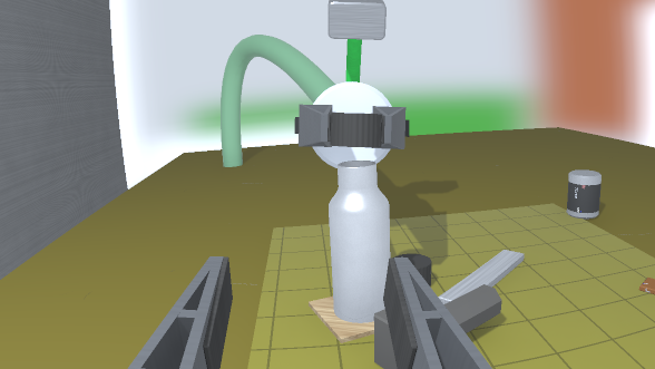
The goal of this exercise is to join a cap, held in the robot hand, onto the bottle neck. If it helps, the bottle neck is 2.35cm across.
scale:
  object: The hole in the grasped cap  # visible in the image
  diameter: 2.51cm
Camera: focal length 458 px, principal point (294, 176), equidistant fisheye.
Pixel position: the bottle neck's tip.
(356, 163)

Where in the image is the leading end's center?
(355, 145)

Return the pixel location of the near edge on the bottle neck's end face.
(356, 167)

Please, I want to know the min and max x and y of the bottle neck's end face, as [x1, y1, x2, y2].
[338, 160, 375, 167]

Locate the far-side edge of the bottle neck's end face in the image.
(356, 160)

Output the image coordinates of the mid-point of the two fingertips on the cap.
(356, 128)

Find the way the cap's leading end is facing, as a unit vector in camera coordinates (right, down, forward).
[-0.02, 0.99, 0.12]

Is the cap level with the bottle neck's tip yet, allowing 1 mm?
No

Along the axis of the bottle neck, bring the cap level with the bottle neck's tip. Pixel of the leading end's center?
(356, 163)

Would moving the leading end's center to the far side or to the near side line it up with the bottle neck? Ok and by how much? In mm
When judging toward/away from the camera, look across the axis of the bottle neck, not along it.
Can't tell exactly from this view: probably between 15.0 mm to the near side and 1.0 mm to the far side. I'd look again from closer, or from another side.

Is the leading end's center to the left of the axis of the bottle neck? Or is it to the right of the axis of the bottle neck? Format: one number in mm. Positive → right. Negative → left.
0.0

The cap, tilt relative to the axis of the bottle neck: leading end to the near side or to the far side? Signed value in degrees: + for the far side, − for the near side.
-5

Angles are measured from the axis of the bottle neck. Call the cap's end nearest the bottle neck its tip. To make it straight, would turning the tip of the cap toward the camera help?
No
